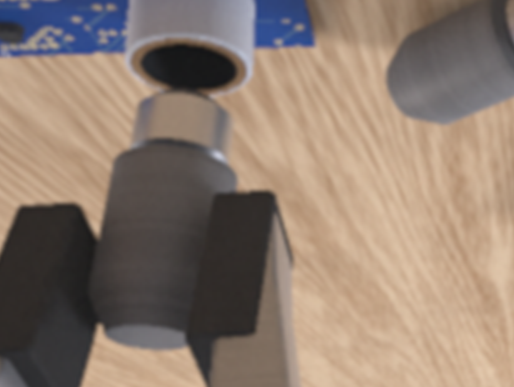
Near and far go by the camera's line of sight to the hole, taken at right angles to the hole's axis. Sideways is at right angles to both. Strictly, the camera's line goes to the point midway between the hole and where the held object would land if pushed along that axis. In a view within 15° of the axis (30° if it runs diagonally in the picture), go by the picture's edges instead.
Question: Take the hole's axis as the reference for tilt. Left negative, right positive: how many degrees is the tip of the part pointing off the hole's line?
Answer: 5°
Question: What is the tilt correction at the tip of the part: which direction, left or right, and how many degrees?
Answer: Left, 5°
